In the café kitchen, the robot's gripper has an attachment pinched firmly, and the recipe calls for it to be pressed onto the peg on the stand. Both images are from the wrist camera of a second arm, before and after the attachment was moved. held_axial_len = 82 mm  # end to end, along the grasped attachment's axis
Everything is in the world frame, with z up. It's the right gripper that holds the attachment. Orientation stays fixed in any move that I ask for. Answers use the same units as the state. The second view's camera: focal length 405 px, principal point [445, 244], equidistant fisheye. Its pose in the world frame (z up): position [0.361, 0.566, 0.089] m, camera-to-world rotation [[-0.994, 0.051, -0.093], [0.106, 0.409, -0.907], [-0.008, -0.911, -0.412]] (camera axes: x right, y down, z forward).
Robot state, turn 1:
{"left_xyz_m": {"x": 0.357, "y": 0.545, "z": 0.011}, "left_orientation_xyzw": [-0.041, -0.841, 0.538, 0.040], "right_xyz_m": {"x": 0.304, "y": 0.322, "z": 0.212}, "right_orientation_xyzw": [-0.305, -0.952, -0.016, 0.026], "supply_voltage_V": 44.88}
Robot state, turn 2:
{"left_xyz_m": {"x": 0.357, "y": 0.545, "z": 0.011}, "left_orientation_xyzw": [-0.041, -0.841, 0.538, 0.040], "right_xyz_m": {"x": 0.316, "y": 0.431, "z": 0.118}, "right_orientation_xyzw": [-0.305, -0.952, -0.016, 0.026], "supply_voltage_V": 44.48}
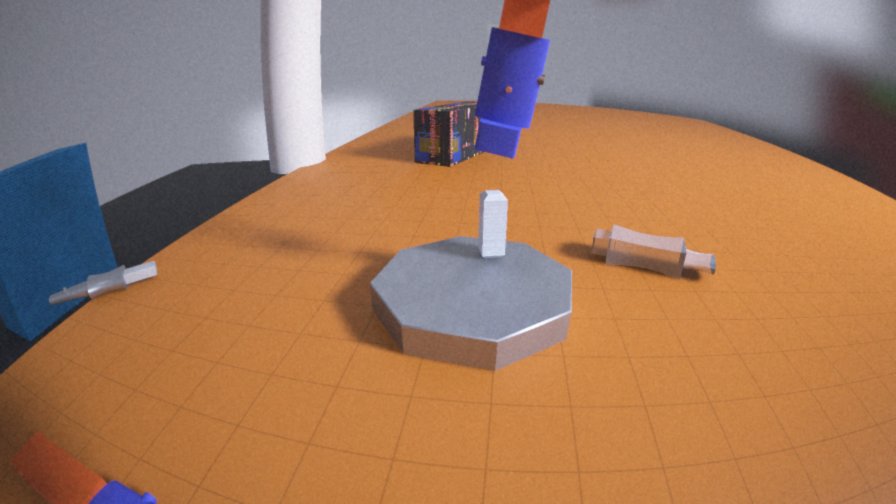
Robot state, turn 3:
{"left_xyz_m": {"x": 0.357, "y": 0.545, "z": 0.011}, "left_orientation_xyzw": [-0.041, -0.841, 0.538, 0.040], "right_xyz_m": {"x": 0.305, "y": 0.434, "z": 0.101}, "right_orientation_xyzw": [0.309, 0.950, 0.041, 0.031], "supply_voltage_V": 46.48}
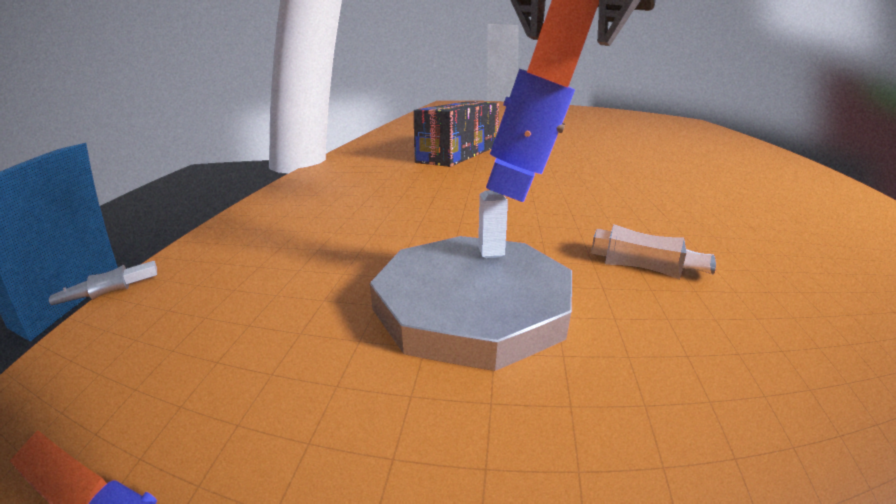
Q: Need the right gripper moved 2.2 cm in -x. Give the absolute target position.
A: {"x": 0.283, "y": 0.434, "z": 0.101}
